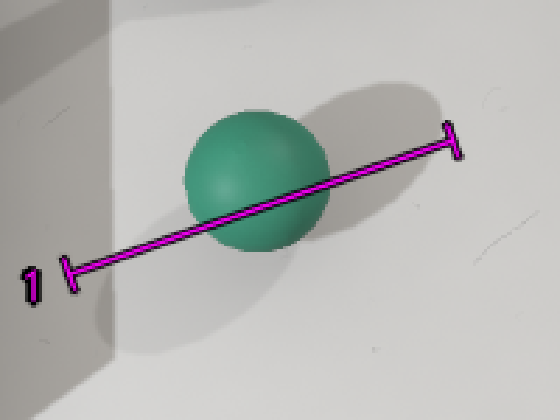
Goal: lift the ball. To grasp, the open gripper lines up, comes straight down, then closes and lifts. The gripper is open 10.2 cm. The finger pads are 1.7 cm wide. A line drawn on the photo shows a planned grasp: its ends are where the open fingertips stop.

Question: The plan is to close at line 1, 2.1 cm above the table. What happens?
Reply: It's held firmly, and lifts cleanly.
